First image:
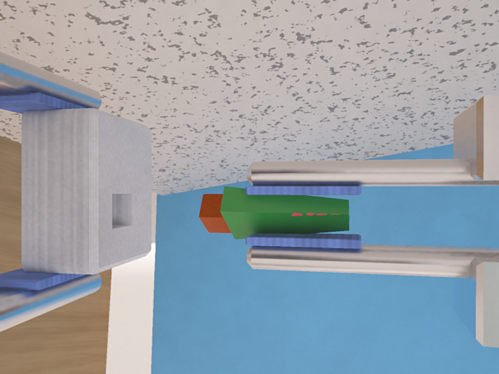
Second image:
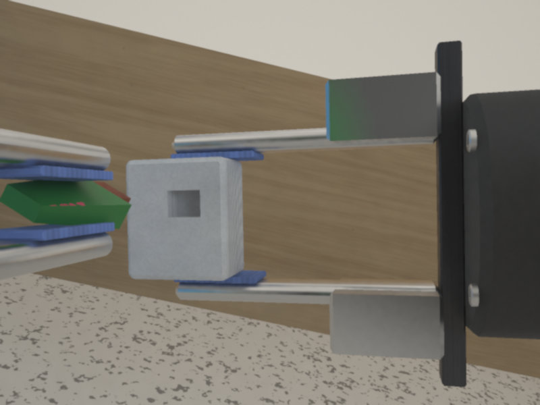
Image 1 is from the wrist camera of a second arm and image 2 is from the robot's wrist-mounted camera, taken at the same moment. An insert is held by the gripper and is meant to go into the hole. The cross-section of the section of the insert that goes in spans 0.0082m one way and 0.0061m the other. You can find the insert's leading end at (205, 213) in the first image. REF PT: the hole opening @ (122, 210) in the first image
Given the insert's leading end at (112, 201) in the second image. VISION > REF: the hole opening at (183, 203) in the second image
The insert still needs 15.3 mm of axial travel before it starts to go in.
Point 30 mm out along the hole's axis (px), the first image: (258, 211)
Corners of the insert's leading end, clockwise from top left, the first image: (202, 194), (211, 210), (207, 231), (198, 217)
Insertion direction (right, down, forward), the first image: [-0.98, 0.00, 0.19]
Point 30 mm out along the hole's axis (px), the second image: (126, 206)
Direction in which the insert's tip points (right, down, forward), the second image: [0.19, -0.02, 0.98]
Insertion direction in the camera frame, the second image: [0.23, -0.02, 0.97]
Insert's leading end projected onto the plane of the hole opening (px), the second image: (142, 200)
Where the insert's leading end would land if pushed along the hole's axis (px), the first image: (144, 213)

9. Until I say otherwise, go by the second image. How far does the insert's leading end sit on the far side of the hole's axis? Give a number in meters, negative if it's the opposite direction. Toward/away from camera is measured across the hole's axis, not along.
0.0120

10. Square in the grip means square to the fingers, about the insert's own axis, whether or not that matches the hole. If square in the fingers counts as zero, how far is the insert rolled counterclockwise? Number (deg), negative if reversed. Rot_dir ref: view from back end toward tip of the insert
-30

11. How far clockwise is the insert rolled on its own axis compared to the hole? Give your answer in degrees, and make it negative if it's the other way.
30

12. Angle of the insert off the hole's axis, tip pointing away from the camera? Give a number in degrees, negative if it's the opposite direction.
2

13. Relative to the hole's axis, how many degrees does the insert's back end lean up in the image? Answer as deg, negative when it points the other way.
0
